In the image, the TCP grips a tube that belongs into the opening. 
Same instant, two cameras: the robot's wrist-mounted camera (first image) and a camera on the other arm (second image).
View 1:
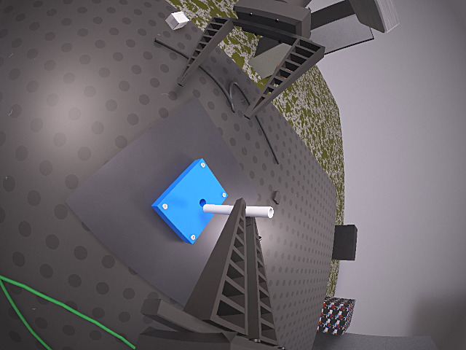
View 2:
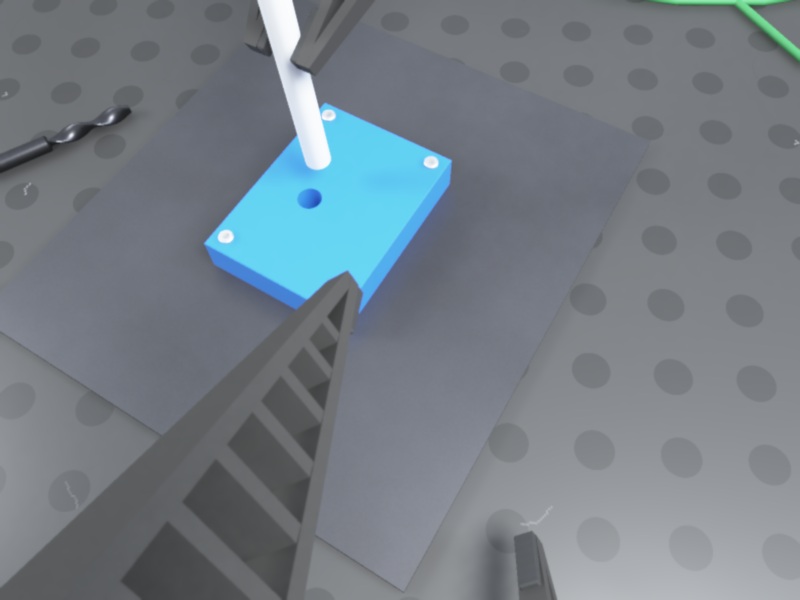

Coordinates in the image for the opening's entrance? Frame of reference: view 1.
[202, 202]
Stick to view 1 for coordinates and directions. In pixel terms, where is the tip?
[206, 208]
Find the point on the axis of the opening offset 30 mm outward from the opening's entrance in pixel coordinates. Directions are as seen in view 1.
[222, 202]
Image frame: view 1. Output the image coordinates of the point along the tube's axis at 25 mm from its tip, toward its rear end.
[224, 209]
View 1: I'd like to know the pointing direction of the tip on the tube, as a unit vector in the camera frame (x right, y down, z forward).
[-0.76, 0.08, 0.64]
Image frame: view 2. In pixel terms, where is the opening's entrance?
[309, 198]
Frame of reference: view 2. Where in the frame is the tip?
[318, 159]
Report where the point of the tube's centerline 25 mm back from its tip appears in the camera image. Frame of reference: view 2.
[303, 105]
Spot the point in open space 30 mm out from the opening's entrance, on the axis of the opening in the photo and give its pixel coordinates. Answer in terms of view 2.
[297, 141]
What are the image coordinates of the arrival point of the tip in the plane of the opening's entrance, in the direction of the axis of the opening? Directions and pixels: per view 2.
[322, 182]
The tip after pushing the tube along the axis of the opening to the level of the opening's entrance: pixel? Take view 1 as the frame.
[198, 208]
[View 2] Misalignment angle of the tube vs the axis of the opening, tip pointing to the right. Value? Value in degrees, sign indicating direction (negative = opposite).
3
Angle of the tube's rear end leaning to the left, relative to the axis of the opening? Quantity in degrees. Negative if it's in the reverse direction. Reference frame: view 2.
3
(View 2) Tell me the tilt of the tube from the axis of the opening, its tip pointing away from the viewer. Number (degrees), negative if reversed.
-2
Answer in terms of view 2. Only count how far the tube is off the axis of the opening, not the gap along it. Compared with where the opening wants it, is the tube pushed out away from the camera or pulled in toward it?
Pushed out
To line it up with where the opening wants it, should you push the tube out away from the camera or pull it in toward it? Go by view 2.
Pull in
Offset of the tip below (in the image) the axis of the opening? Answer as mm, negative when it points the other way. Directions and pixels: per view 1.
5.8
